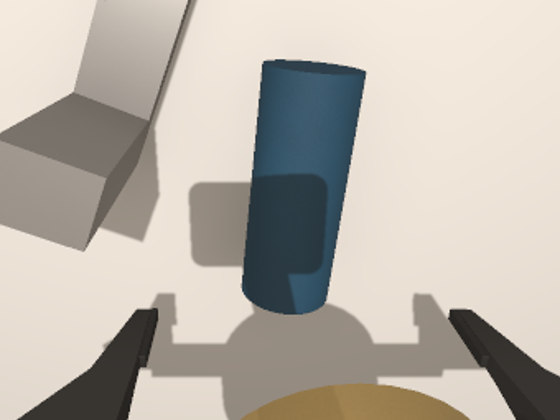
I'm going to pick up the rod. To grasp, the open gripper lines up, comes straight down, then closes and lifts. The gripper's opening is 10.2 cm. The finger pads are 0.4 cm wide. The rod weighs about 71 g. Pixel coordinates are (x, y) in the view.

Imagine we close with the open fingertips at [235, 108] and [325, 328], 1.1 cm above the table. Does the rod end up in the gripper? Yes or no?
No
